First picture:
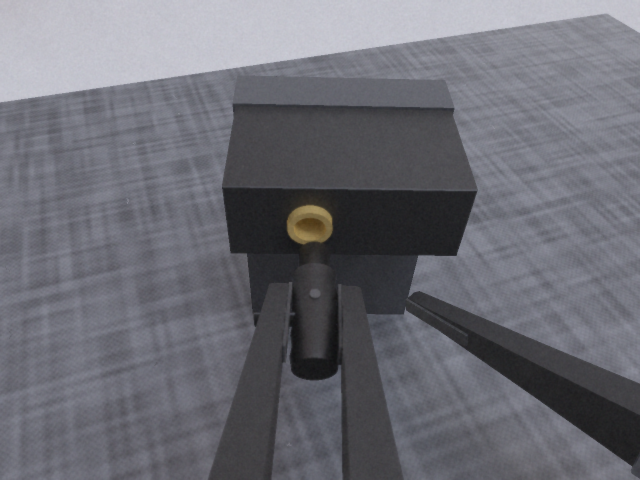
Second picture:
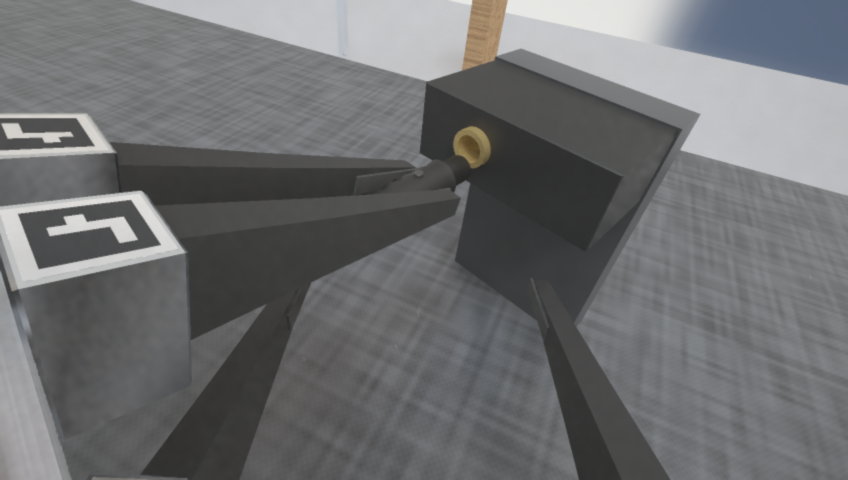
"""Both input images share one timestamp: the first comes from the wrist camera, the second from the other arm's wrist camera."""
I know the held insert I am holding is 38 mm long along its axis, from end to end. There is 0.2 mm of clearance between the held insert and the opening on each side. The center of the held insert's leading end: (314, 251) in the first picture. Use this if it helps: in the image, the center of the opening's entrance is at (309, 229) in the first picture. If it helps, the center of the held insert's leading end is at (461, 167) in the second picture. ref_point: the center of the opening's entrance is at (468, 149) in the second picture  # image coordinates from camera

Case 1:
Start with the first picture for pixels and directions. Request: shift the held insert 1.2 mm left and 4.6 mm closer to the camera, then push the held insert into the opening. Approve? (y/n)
No. Swing the held insert's back end 2° closer to the camera, pivoting on its tip. Then make that move, and push it straight in.
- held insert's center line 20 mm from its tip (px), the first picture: (314, 308)
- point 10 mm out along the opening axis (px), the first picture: (310, 254)
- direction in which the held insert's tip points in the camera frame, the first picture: [-0.01, -0.75, 0.67]
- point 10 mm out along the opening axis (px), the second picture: (448, 159)
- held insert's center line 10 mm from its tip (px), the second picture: (440, 178)
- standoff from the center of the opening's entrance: 4.3 mm
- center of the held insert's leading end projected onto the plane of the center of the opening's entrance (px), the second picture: (469, 163)
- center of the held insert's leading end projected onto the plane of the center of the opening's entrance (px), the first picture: (314, 240)
